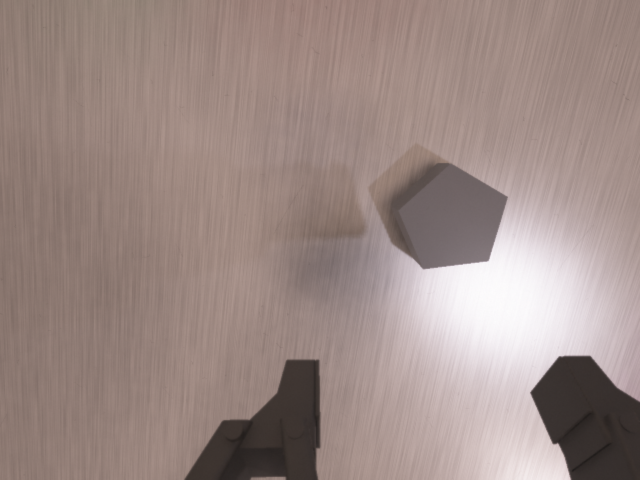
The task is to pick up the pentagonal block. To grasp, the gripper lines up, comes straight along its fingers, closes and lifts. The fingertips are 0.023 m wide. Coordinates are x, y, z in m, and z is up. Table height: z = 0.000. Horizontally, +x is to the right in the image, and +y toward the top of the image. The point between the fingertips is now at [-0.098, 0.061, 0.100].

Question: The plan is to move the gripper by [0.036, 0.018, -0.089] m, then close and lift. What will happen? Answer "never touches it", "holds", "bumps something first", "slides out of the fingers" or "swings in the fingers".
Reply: holds

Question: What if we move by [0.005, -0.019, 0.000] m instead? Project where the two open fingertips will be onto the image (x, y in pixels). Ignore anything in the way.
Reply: [333, 430] and [549, 426]

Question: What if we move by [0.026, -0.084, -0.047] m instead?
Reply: [372, 477] and [516, 475]

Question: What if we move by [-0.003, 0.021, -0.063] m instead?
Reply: [312, 260] and [463, 258]

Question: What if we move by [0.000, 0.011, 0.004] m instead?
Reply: [319, 352] and [554, 348]

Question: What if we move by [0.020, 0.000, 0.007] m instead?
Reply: [386, 392] and [623, 388]

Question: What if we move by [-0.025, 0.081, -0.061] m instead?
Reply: [258, 124] and [423, 122]
